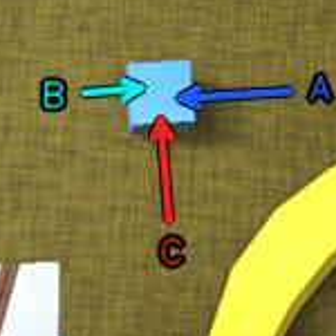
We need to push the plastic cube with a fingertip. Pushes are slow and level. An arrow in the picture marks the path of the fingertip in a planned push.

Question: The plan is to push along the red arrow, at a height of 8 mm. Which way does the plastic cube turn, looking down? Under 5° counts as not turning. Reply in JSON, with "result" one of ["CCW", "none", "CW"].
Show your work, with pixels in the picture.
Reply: The push goes from (168, 220) to (160, 120).
In the picture, it goes mostly up.
The center of mass is at (158, 98).
The push's line passes through the center of mass.
Pushing up, through the center of mass, slides it with almost no turn.
Answer: {"result": "none"}
